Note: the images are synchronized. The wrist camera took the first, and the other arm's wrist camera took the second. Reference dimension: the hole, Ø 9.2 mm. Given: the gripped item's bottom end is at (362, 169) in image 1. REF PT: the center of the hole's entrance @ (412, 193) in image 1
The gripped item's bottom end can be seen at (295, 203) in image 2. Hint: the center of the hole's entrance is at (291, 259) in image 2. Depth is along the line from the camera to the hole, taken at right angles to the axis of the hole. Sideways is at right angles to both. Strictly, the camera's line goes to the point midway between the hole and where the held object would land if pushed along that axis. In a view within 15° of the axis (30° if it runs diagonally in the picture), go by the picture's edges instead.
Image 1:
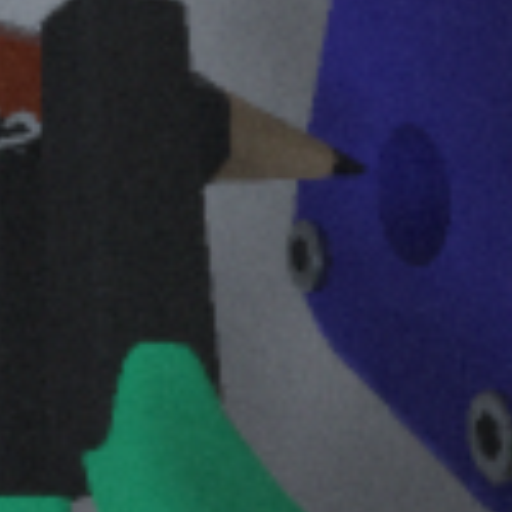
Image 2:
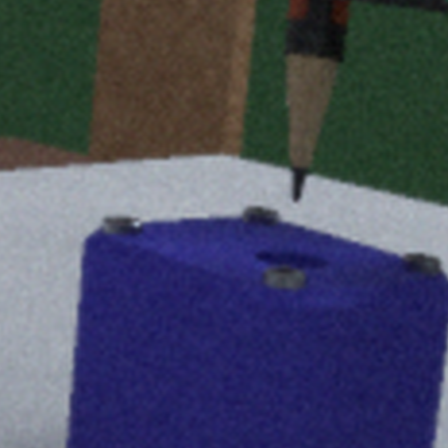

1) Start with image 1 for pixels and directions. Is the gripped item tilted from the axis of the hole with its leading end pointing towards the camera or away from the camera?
Away

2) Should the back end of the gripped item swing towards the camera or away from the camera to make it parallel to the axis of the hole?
Away

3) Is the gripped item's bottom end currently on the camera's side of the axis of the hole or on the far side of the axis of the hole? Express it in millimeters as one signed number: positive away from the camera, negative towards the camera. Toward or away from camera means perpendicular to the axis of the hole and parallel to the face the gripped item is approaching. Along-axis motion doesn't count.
-2

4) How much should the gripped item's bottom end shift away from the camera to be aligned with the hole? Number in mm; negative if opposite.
+2

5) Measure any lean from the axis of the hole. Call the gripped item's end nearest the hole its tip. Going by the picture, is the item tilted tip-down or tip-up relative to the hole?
tip-down

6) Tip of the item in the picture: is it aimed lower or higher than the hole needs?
lower
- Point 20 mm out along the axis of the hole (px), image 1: (202, 166)
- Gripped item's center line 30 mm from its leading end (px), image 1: (60, 97)
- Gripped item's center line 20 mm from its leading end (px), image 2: (316, 33)
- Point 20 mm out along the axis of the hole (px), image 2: (310, 90)
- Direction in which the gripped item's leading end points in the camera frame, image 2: [-0.13, 0.99, 0.06]
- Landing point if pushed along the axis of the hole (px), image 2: (289, 255)
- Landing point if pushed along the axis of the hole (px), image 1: (426, 177)

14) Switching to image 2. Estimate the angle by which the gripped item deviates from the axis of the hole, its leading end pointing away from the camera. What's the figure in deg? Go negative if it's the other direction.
-9

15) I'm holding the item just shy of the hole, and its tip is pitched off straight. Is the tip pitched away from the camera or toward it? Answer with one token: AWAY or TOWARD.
TOWARD

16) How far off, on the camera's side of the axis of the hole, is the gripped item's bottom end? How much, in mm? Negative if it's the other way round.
-2

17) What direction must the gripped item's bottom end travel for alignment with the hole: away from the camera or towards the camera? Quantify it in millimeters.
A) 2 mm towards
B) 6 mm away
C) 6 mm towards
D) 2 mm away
A
